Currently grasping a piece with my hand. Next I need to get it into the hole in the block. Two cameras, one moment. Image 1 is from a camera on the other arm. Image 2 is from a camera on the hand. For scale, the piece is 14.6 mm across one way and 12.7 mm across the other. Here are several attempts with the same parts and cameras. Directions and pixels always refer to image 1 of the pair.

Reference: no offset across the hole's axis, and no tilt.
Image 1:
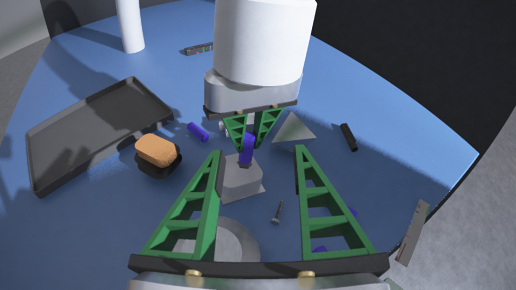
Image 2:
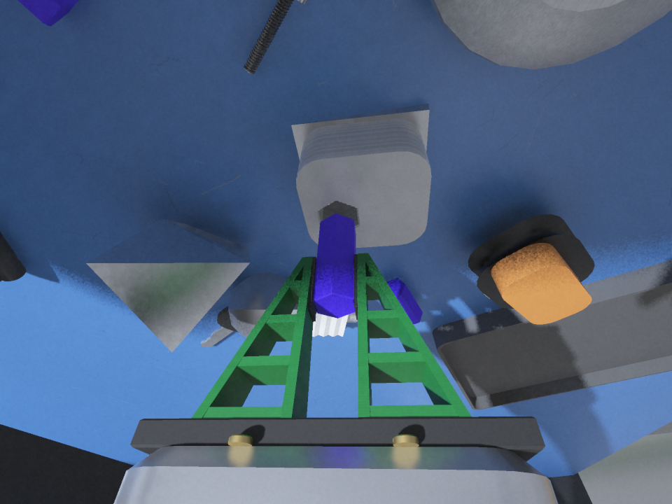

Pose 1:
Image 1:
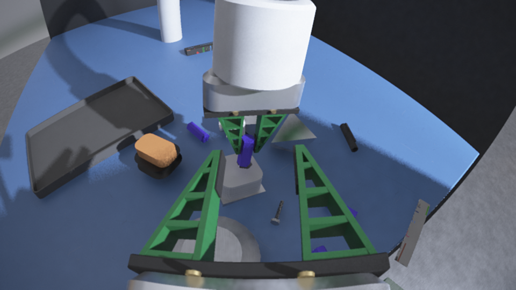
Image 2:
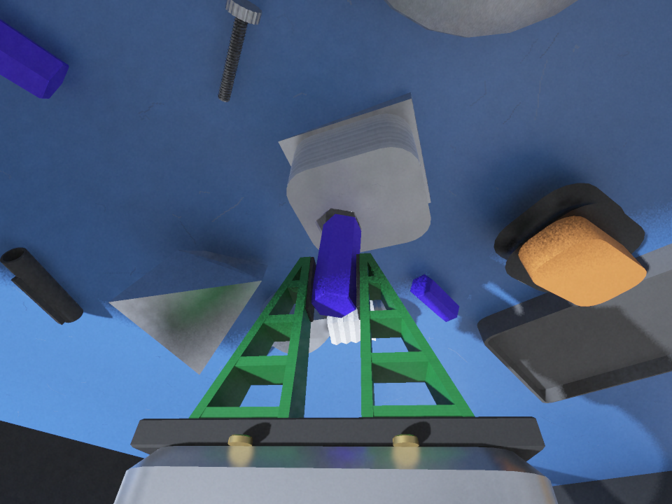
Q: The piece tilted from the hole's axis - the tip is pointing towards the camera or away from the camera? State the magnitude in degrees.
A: 0°

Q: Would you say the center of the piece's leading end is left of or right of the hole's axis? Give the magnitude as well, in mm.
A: 2 mm left

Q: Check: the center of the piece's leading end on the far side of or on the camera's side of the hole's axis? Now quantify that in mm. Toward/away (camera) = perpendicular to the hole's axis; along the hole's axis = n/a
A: 1 mm to the camera's side

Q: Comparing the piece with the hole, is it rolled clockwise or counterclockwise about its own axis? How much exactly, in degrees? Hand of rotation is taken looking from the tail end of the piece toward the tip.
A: 3° counterclockwise

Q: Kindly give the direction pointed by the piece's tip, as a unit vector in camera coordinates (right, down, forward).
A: [-0.18, 0.73, 0.66]

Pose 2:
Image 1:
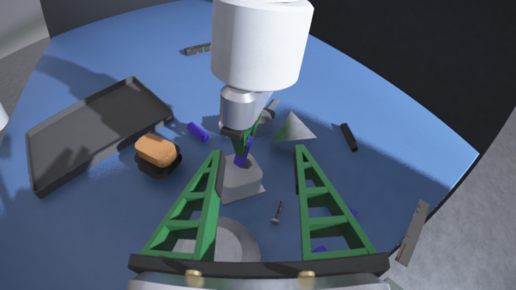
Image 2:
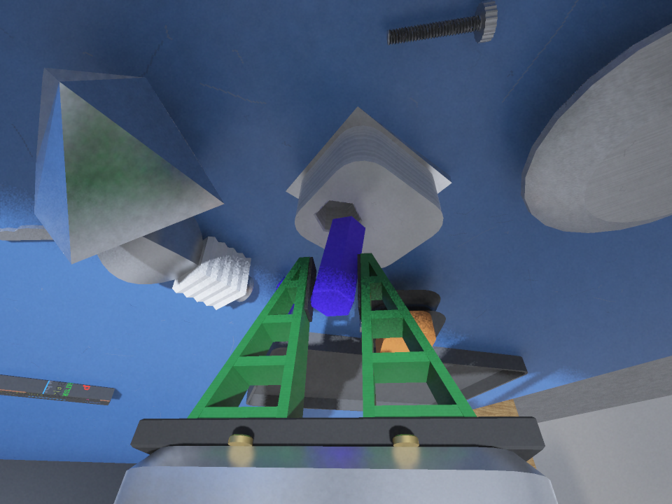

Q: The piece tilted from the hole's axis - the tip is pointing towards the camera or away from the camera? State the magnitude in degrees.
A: 4° towards

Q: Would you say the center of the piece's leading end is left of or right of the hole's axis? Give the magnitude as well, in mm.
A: 6 mm left

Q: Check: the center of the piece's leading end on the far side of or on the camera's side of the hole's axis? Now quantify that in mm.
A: 1 mm to the camera's side

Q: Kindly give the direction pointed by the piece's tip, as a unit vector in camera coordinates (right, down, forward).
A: [-0.24, 0.76, 0.60]
